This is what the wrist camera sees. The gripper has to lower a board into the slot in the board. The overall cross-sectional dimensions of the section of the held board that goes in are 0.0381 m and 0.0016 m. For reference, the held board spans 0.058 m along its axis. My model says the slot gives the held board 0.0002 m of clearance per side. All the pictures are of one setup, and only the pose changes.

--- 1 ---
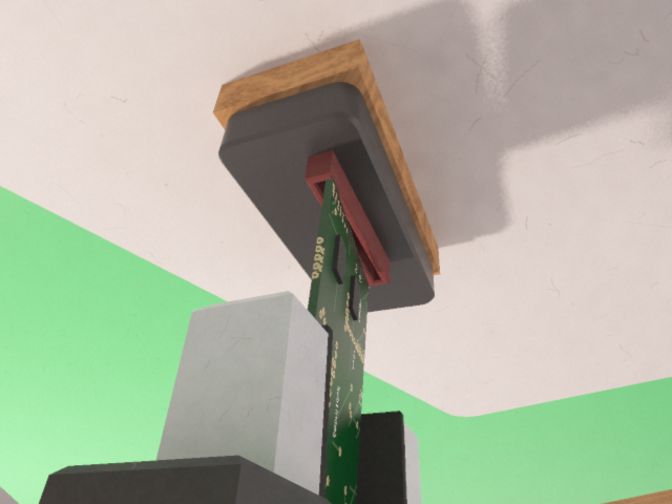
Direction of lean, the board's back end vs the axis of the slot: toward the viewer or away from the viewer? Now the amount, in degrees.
0 degrees
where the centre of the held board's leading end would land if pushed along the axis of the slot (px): (350, 229)
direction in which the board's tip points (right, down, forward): [0.09, -0.80, 0.60]

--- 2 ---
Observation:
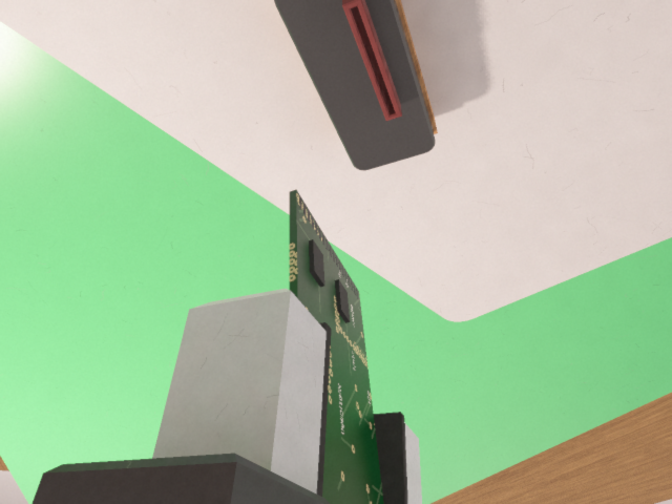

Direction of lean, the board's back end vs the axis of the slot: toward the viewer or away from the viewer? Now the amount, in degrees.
toward, 3 degrees
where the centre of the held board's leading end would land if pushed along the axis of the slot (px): (329, 80)
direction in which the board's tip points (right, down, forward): [-0.06, -0.74, 0.67]

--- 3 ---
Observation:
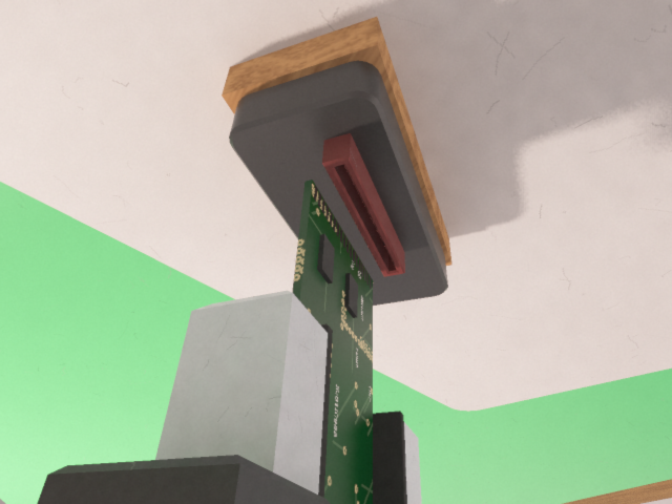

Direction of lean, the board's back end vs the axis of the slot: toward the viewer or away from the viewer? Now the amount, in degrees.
0 degrees
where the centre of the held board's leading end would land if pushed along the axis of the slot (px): (343, 229)
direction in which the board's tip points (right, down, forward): [0.05, -0.80, 0.59]

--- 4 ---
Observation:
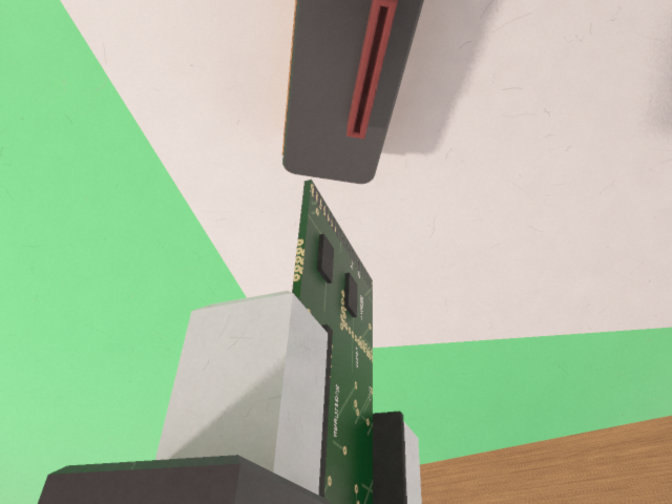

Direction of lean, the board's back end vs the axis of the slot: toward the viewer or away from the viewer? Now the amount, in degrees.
away, 4 degrees
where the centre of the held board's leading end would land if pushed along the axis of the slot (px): (350, 105)
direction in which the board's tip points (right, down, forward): [0.04, -0.81, 0.59]

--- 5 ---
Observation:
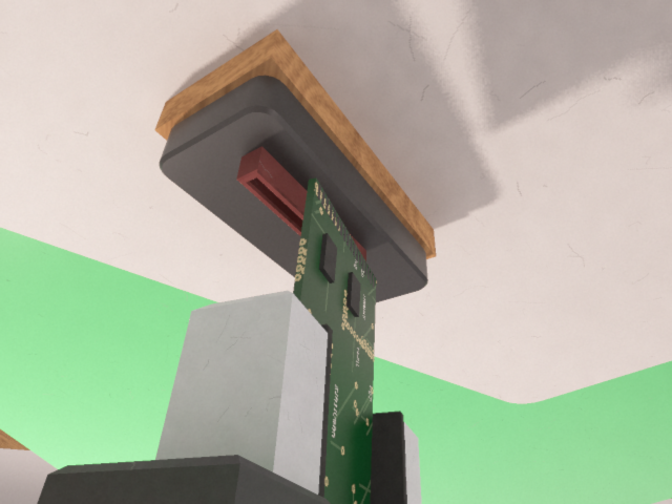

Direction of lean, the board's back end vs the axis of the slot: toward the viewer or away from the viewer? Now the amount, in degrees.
away, 1 degree
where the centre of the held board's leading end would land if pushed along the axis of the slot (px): (347, 229)
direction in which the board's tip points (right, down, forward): [0.07, -0.81, 0.58]

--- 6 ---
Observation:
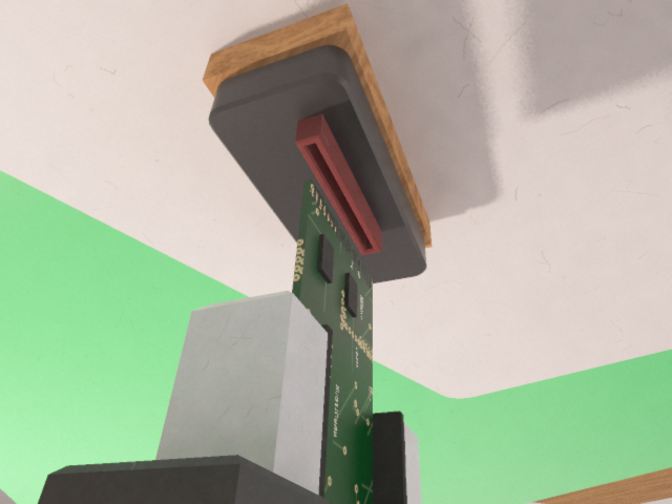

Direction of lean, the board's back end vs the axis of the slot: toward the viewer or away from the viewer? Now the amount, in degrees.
0 degrees
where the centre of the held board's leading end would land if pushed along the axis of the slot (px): (344, 204)
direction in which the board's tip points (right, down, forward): [0.04, -0.81, 0.59]

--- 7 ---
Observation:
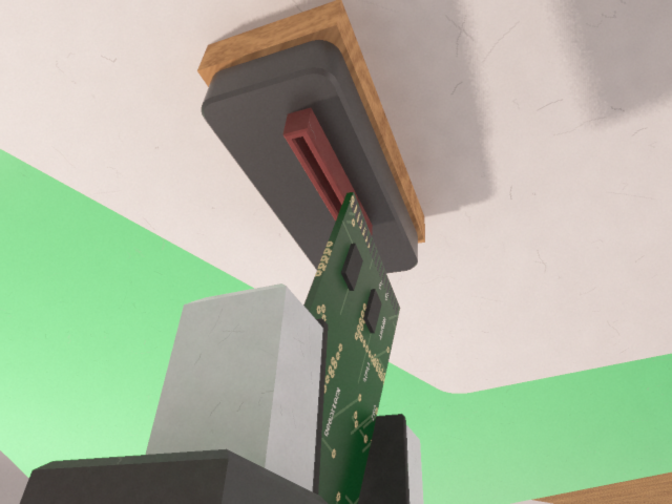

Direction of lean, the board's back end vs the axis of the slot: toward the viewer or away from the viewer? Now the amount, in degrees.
toward, 7 degrees
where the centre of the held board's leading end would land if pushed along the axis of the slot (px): (378, 213)
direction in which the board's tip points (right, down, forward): [0.26, -0.71, 0.66]
